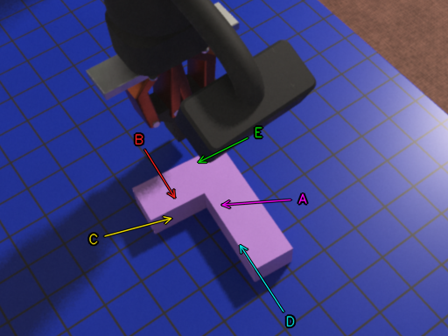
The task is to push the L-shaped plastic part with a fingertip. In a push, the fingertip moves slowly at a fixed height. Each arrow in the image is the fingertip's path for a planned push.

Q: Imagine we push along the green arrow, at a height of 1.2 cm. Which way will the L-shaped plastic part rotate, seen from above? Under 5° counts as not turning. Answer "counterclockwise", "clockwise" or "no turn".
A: counterclockwise
